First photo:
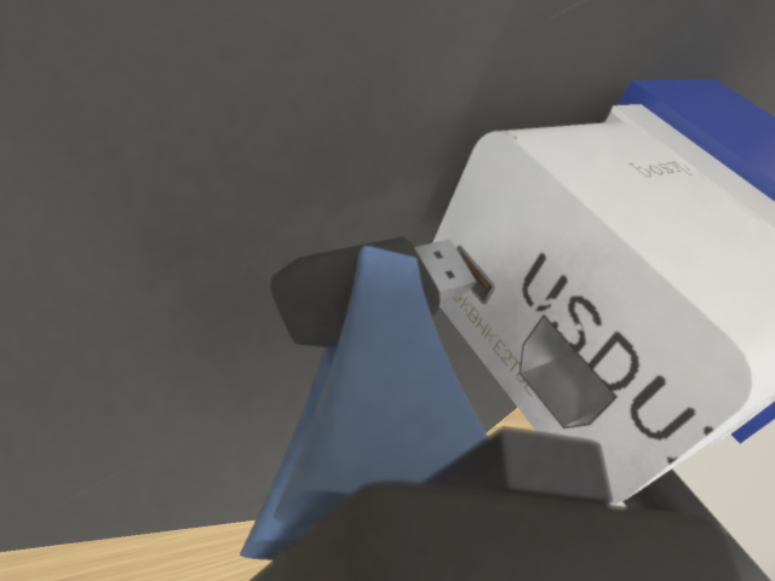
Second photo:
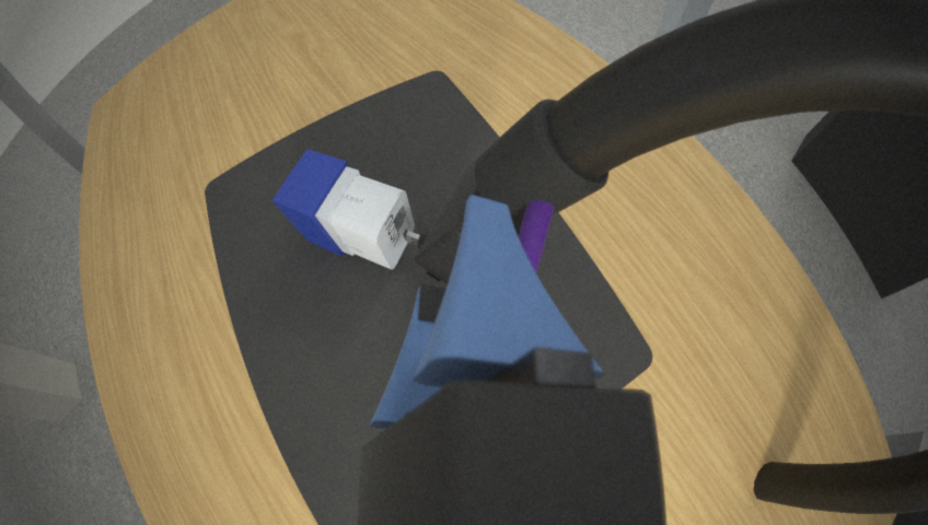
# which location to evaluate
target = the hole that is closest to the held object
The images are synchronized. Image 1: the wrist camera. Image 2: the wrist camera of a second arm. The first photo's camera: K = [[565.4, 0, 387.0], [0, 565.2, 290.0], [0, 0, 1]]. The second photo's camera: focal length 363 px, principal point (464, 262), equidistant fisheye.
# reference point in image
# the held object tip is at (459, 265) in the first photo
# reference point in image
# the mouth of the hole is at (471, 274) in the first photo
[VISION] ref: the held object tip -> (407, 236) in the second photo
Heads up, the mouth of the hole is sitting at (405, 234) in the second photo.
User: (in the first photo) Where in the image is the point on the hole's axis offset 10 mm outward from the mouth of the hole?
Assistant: (436, 283)
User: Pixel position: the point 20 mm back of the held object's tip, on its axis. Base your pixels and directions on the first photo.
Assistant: (385, 284)
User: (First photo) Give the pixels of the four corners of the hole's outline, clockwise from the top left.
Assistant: (459, 248), (492, 286), (483, 301), (452, 263)
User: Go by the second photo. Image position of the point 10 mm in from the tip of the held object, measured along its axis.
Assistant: (418, 240)
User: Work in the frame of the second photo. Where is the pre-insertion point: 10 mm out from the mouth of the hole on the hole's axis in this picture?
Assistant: (416, 238)
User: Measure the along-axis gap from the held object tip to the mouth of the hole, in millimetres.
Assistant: 1
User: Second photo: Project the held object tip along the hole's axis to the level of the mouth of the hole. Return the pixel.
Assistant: (406, 236)
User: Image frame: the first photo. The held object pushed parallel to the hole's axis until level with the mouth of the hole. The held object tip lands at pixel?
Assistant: (462, 264)
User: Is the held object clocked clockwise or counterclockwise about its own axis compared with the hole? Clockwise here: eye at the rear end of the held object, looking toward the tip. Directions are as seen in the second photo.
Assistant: clockwise
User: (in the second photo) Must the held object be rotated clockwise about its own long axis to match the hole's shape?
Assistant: no
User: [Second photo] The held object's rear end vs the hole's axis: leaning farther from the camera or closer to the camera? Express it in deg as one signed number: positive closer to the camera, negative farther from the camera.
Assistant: 0
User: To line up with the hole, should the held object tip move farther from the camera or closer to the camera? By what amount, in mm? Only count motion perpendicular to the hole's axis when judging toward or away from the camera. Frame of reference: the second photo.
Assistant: 3 mm closer
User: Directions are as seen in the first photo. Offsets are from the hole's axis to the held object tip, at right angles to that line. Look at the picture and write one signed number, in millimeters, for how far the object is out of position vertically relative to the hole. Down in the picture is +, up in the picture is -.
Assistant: -3 mm
